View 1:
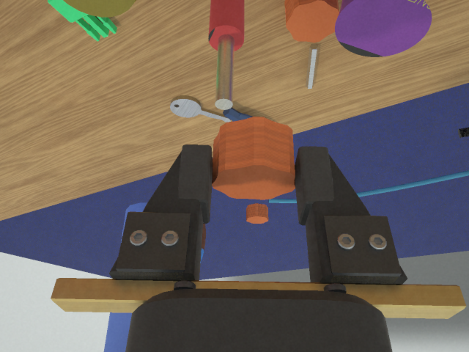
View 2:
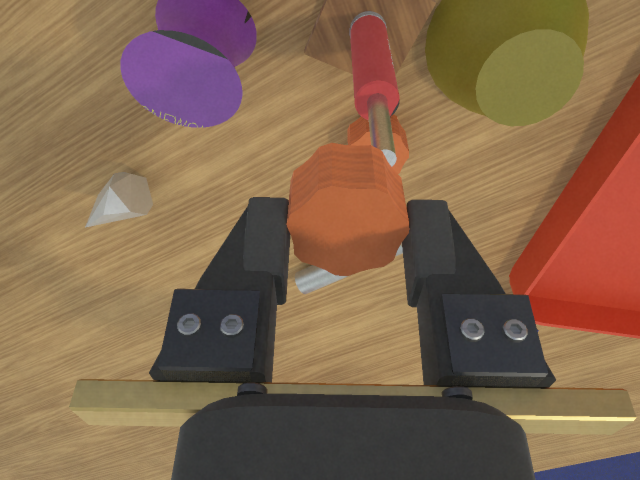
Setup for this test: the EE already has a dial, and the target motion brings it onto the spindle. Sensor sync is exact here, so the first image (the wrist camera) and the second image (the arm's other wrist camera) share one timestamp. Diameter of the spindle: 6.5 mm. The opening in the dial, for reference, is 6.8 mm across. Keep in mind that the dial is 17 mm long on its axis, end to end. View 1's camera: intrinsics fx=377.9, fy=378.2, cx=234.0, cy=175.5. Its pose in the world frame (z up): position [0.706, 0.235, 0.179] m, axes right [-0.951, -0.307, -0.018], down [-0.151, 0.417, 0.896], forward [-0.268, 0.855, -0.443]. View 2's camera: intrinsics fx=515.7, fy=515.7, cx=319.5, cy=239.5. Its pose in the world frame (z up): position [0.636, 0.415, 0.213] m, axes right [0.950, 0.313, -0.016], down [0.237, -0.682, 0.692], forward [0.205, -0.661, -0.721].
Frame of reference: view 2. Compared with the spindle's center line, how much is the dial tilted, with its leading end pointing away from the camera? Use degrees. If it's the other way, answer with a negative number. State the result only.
1
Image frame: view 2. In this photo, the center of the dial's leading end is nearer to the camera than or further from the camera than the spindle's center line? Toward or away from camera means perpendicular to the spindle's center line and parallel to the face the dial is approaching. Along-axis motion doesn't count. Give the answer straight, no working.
nearer
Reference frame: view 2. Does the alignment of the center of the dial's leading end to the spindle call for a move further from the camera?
yes
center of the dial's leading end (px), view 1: [254, 139]
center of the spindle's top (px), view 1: [223, 104]
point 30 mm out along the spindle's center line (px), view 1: [221, 179]
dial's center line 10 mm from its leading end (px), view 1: [254, 164]
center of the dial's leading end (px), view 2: [345, 188]
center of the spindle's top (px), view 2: [384, 159]
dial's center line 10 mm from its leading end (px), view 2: [346, 213]
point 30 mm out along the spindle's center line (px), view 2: [394, 234]
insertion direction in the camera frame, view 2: [0.02, -0.69, 0.72]
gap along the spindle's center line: 14.0 mm
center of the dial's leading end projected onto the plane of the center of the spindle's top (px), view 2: [344, 156]
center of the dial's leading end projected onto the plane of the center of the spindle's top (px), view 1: [253, 106]
